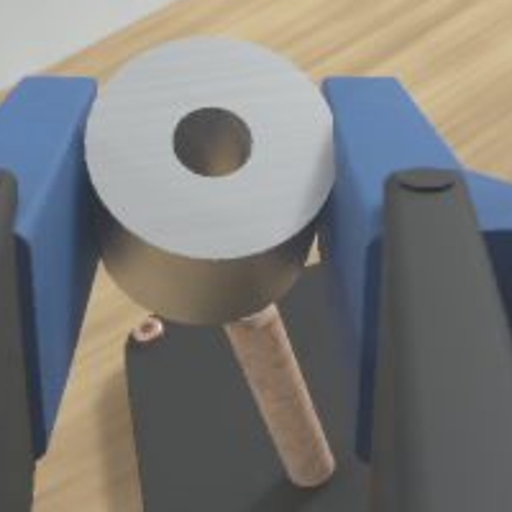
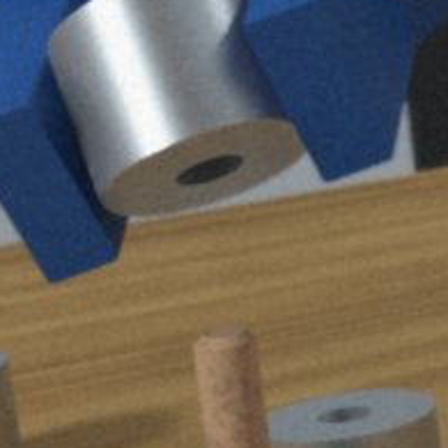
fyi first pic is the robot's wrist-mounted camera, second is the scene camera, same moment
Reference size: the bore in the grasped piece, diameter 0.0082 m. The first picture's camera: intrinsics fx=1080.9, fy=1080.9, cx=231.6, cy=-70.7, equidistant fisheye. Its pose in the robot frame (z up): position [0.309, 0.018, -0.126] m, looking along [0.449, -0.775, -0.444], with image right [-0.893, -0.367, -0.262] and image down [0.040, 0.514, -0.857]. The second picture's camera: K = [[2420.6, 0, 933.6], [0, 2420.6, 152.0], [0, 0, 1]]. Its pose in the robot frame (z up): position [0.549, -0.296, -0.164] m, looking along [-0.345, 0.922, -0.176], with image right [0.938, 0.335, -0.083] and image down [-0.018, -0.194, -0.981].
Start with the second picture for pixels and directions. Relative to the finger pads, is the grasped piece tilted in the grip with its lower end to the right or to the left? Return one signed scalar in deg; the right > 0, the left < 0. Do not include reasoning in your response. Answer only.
4
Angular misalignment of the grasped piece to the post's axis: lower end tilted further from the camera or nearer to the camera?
Nearer
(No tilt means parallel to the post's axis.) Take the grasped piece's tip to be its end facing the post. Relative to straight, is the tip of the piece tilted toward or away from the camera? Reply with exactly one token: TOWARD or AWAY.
TOWARD
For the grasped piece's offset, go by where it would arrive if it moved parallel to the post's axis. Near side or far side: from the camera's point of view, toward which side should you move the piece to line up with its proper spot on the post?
Near side
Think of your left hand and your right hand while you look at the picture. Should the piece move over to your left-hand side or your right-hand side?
It should move over to the left-hand side.
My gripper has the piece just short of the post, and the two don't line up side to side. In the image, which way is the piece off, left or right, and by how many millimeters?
Right, 1.1 mm
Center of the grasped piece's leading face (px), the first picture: (203, 222)
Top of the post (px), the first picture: (245, 305)
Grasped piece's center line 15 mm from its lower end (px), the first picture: (209, 165)
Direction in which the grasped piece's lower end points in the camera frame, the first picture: [-0.07, 0.64, 0.77]
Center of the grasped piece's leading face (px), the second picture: (210, 170)
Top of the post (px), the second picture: (223, 332)
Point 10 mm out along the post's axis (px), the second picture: (211, 251)
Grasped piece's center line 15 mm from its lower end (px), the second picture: (169, 59)
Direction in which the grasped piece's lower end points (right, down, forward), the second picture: [0.40, 0.89, -0.22]
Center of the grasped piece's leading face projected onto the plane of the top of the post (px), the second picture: (231, 325)
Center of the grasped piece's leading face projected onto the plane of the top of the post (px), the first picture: (244, 326)
